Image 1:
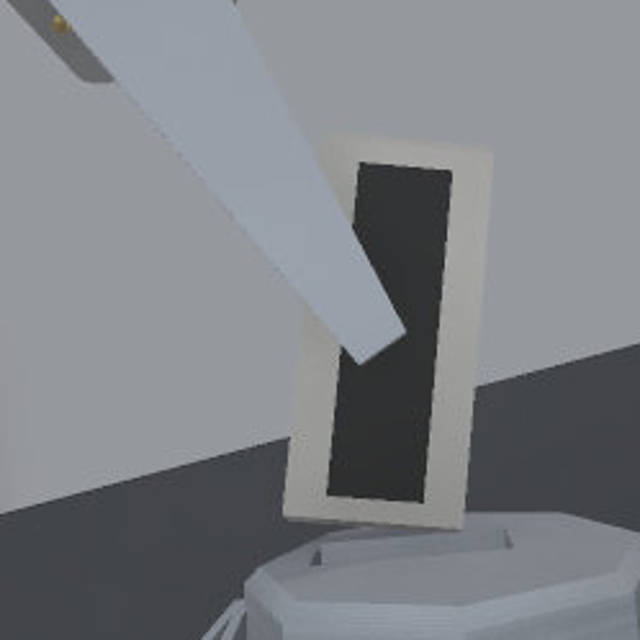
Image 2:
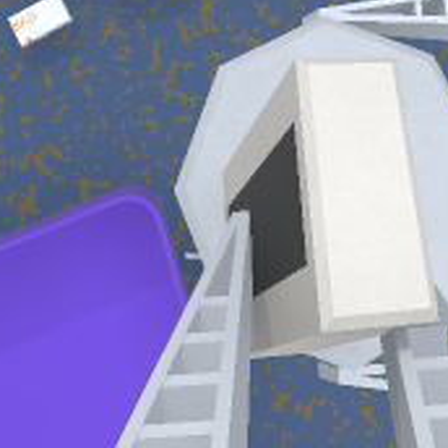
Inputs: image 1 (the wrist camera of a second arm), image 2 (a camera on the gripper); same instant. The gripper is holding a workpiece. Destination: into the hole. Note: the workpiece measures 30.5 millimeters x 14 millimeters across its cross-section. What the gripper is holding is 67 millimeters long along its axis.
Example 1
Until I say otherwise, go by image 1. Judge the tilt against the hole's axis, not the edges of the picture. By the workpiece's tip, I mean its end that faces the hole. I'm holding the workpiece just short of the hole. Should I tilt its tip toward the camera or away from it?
Toward the camera.
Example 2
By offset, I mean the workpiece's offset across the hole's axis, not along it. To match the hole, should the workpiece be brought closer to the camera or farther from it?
Closer
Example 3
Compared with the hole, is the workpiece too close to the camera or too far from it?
Too far
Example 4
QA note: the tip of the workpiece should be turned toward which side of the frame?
Right
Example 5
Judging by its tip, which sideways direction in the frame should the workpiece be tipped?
Right
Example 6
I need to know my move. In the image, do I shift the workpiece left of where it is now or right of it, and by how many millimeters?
Right of it, 6.2 mm
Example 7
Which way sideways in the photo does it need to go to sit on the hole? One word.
right
